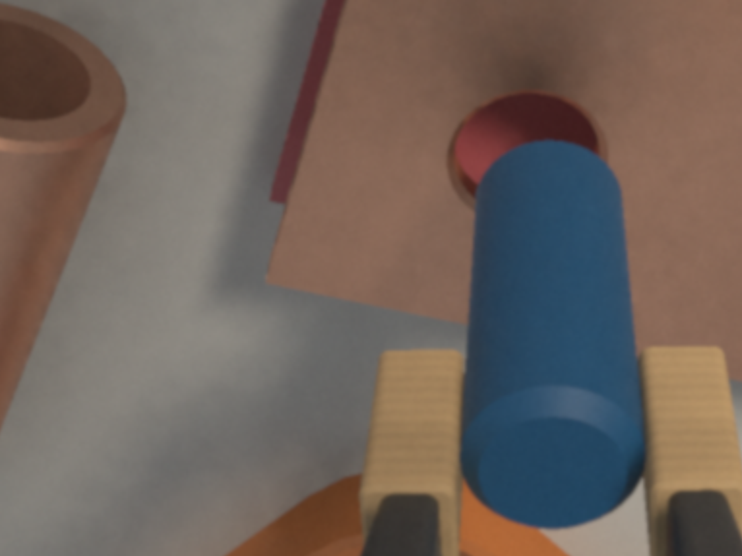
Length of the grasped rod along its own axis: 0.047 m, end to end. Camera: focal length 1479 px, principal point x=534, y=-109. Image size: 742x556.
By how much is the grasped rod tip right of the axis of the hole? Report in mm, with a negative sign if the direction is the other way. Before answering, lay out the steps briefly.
Tip at x=548, y=194, hole at x=527, y=160
Gap along the axis ≈ 10.1 mm
Pushed straight in, it lands at x=543, y=150
Its miss has a component of 16.8 px right
Scale that way ≈ 7.43 px/mm
Offset = 16.8 / 7.43 = 2.3 mm
=> 2.3
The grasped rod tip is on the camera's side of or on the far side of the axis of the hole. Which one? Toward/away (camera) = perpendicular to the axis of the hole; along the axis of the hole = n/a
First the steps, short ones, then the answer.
Tip at x=548, y=194, hole at x=527, y=160
Gap along the axis ≈ 10.1 mm
Pushed straight in, it lands at x=543, y=150
Its miss has a component of 8.2 px towards the camera
Scale that way ≈ 6.29 px/mm
Offset = 8.2 / 6.29 = 1.3 mm
=> camera's side
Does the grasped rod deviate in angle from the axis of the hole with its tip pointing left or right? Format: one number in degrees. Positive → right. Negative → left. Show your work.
Tip at x=548, y=194
30 mm back along its center line: x=551, y=354
If it were straight, that would be at x=567, y=353
The difference has a component of 16.7 px left
At about 9.13 px/mm, that's 16.7 / 9.13 = 1.8 mm
Its rear end leans asin(1.8 / 30) = 3° that way, so its tip points right
=> 3
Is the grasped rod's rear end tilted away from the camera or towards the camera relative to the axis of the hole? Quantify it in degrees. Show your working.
Tip at x=548, y=194
30 mm back along its center line: x=551, y=354
If it were straight, that would be at x=567, y=353
The difference has a component of 0.2 px towards the camera
At about 7.23 px/mm, that's 0.2 / 7.23 = 0.0 mm
Its rear end leans asin(0.0 / 30) = 0° that way
=> 0°
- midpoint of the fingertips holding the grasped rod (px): x=551, y=387
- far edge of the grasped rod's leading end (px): x=553, y=241
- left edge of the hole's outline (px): x=455, y=168
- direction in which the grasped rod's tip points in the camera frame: [0.00, -0.40, 0.92]
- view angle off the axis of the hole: 34°
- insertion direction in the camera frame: [-0.06, -0.39, 0.92]
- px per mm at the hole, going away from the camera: 6.3
